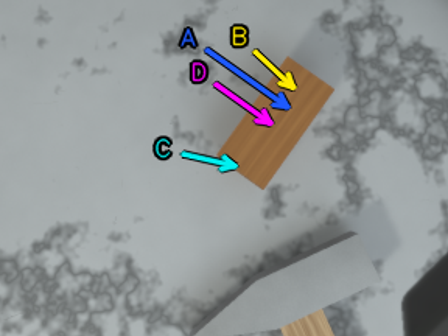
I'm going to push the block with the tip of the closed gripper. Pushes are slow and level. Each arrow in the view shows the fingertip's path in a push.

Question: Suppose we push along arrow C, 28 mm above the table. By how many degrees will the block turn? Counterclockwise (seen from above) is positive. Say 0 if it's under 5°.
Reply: 11
